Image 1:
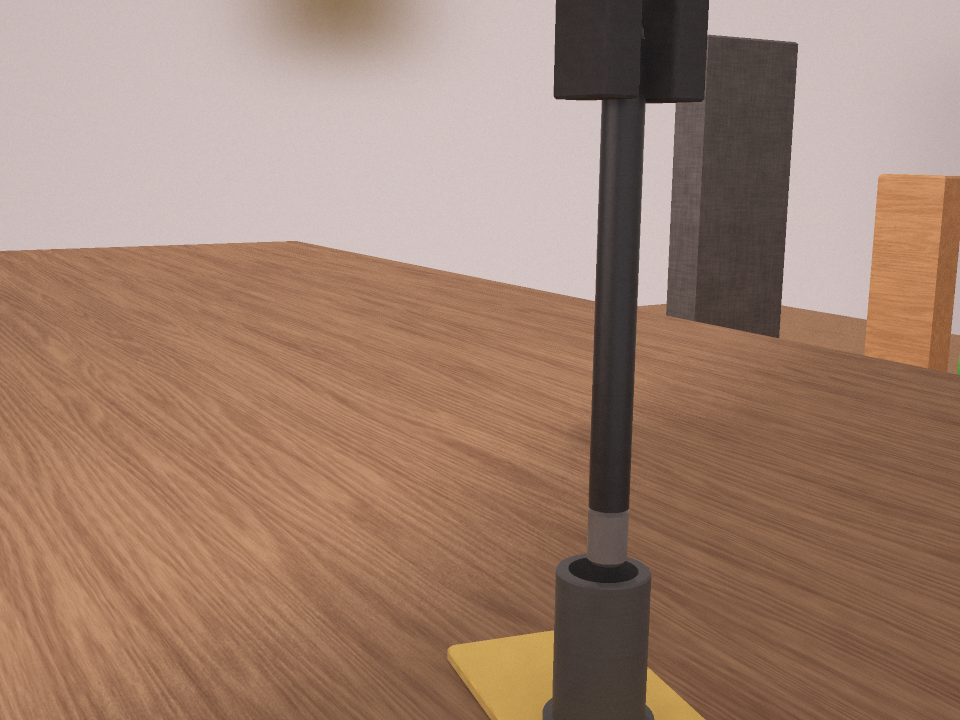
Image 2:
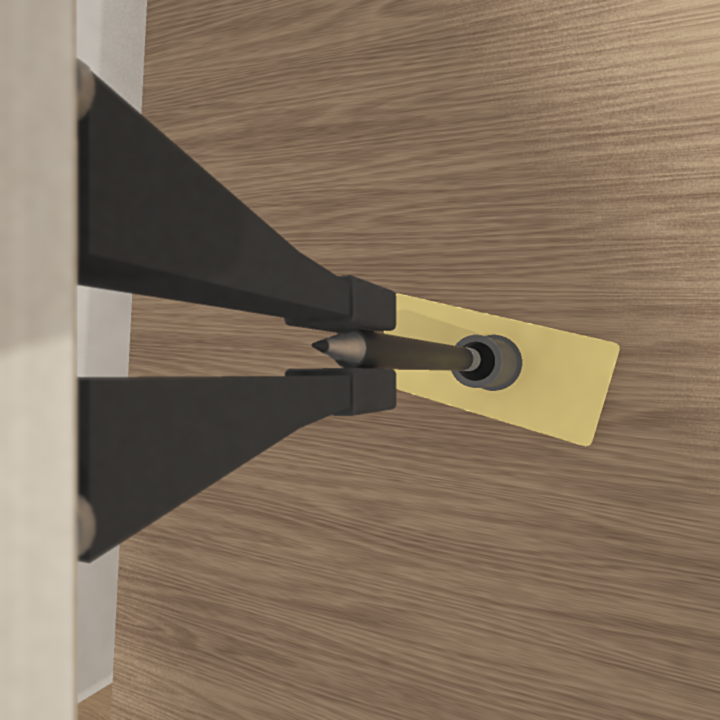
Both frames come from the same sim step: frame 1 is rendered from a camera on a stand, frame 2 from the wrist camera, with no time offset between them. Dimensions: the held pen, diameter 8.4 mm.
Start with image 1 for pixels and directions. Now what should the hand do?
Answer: It's lined up and straight, so guide it straight in.
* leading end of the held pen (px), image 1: (606, 561)
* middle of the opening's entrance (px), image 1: (603, 569)
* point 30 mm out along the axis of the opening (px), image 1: (608, 430)
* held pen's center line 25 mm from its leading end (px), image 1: (610, 445)
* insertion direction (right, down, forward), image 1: [-0.01, 0.98, 0.19]
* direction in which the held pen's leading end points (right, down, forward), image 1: [-0.01, 0.98, 0.19]
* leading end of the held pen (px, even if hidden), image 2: (469, 359)
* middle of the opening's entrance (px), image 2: (475, 361)
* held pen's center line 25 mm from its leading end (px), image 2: (451, 357)
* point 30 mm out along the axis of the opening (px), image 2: (454, 359)
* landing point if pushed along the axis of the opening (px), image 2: (471, 359)
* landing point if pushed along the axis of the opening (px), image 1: (606, 572)
